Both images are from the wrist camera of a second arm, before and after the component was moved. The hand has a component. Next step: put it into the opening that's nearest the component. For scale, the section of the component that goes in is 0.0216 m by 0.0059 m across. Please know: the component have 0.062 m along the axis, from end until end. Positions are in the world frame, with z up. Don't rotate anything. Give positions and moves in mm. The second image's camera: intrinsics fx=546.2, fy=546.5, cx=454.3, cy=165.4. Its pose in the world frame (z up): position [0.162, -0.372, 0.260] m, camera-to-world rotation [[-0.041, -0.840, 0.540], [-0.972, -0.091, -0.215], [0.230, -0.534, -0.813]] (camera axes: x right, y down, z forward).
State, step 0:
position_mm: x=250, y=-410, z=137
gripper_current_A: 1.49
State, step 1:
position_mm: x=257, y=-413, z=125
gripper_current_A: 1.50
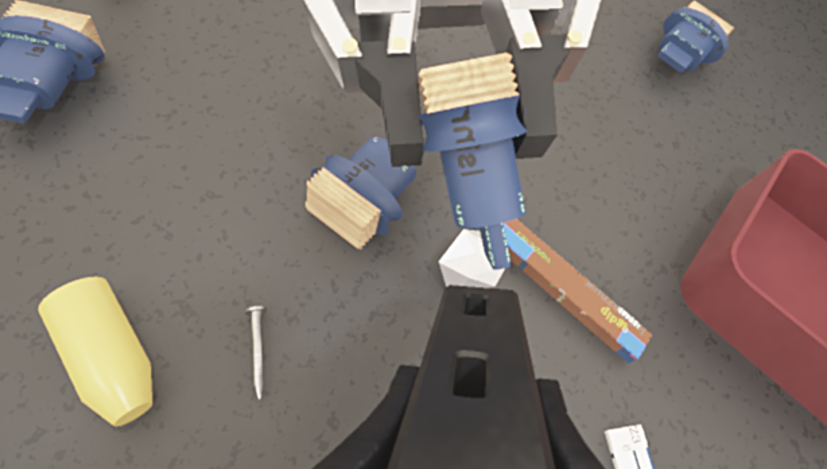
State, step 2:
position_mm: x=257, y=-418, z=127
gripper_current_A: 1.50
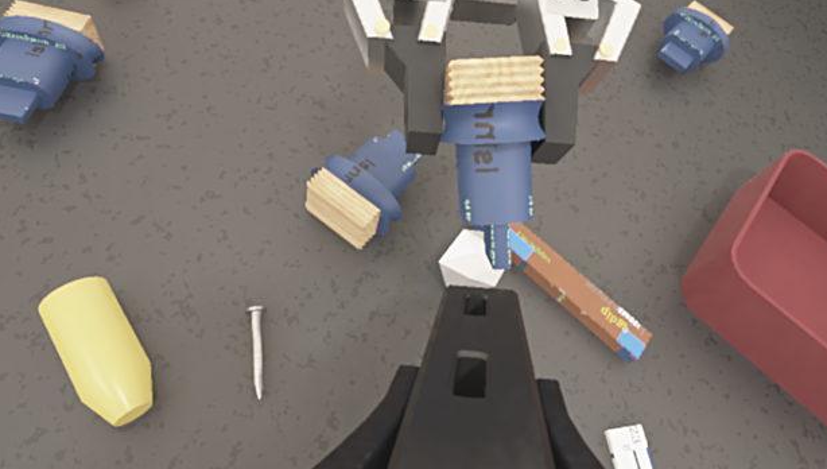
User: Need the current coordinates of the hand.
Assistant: x=257, y=-418, z=127
